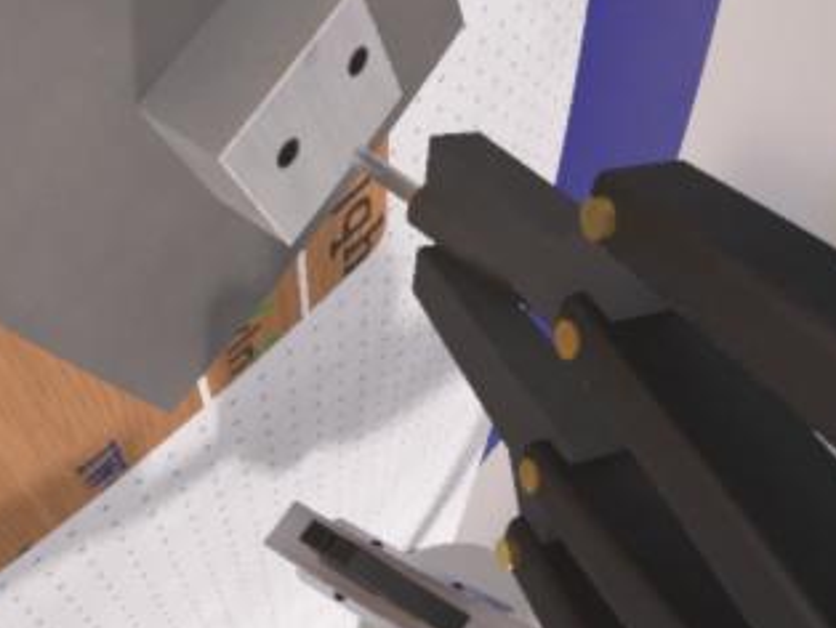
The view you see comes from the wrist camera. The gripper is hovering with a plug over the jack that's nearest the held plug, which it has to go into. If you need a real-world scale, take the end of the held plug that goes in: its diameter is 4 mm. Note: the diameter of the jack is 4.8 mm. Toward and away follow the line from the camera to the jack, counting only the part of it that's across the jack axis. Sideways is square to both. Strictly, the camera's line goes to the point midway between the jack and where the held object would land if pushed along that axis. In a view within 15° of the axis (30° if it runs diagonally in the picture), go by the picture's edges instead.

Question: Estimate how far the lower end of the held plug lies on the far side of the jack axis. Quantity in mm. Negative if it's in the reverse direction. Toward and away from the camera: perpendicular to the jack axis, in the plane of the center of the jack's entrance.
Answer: 0.9

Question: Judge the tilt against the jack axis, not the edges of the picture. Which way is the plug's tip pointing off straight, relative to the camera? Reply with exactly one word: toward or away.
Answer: away

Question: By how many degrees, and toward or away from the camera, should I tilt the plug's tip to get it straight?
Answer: 8.0 degrees, toward the camera.

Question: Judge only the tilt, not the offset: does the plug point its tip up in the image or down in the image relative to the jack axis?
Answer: up

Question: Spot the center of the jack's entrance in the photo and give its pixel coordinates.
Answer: (288, 153)

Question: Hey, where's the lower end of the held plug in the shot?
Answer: (354, 153)

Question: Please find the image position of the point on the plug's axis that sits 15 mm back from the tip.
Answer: (412, 193)

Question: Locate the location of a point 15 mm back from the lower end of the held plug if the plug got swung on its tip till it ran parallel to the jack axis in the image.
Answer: (421, 189)

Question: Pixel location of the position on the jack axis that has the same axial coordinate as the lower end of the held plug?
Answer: (336, 180)

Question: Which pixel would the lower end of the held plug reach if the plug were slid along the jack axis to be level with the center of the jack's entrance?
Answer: (306, 127)
